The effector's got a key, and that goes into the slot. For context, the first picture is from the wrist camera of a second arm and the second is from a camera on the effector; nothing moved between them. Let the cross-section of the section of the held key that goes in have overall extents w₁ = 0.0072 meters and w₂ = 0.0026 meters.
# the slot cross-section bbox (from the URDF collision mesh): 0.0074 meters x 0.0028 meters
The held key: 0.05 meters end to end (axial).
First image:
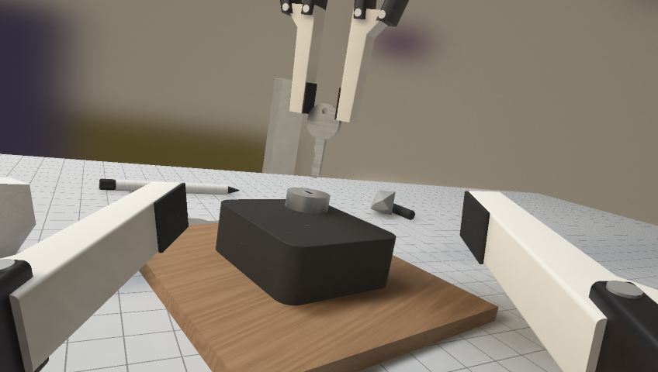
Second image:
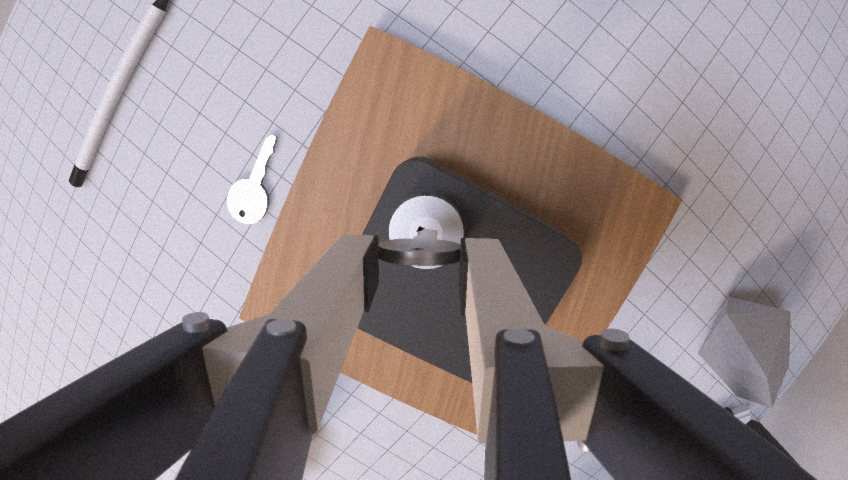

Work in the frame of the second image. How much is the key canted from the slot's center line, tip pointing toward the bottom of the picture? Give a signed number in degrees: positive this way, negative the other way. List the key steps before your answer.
Tip at (427, 232)
50 mm back along its center line: (416, 258)
If it were straight, that would be at (419, 270)
The difference has a component of 11.7 px toward the top of the picture
At about 3.64 px/mm, that's 11.7 / 3.64 = 3.2 mm
Its rear end leans asin(3.2 / 50) = 4° that way, so its tip points toward the bottom of the picture
Answer: 4

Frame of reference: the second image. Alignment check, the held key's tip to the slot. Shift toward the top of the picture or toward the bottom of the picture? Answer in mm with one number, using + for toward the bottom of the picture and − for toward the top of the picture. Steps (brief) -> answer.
Tip at (427, 232), slot at (426, 232)
Gap along the axis ≈ 10.2 mm
Pushed straight in, it lands at (429, 227)
Its miss has a component of 5.9 px toward the top of the picture
Scale that way ≈ 2.49 px/mm
Offset = 5.9 / 2.49 = 2.4 mm
Answer: 2.4

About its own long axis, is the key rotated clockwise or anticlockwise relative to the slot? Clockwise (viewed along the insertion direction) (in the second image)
Anticlockwise
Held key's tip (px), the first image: (314, 177)
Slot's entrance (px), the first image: (308, 192)
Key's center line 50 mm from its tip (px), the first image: (326, 104)
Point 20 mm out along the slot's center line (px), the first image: (313, 163)
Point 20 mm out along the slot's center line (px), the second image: (423, 244)
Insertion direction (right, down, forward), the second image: [0.05, -0.22, 0.97]
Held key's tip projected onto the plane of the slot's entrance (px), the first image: (311, 192)

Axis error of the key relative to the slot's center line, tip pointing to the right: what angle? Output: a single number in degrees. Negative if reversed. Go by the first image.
-1
